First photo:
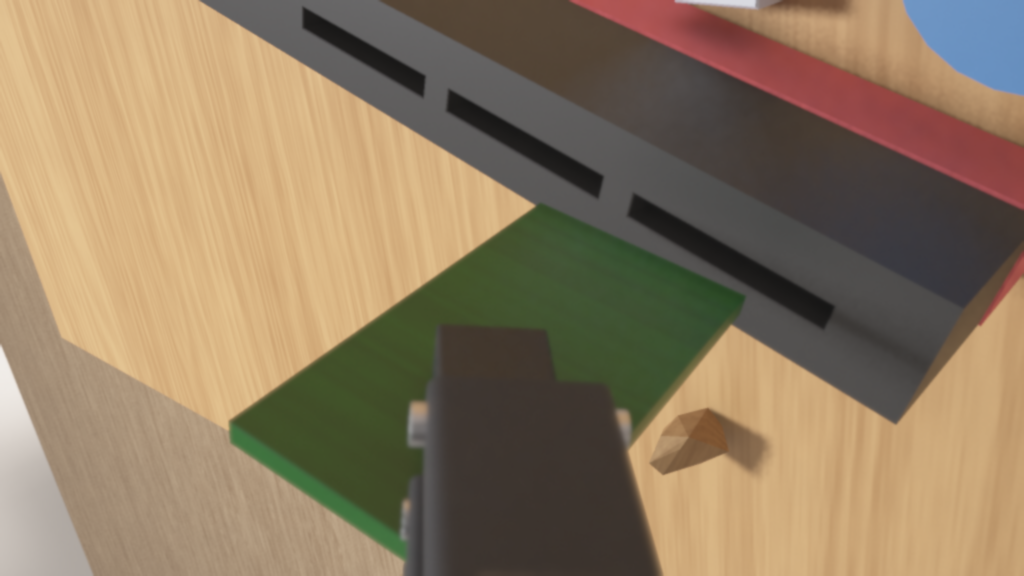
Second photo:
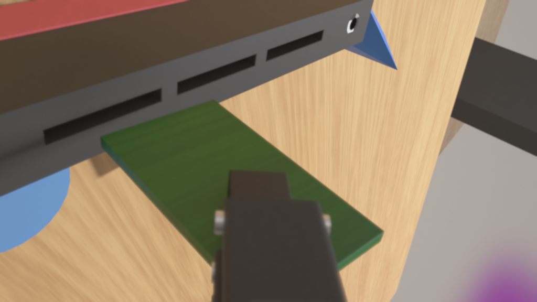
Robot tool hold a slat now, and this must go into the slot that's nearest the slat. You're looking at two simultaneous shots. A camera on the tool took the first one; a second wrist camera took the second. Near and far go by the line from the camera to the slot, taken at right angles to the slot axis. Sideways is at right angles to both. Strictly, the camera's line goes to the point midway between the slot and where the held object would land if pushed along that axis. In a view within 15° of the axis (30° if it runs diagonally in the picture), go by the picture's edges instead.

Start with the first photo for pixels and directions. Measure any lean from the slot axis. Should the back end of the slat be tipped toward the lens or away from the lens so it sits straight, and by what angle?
Away from the lens, 5°
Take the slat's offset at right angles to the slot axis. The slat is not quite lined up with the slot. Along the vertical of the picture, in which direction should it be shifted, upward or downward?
Downward
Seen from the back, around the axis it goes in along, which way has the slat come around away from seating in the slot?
Counterclockwise
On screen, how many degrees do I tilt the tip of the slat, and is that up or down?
6°, down
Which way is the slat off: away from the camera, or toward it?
away
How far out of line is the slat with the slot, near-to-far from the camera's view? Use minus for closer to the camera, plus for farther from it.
+6 mm
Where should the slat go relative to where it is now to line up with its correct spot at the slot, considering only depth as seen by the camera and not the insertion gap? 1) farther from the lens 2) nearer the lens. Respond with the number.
2
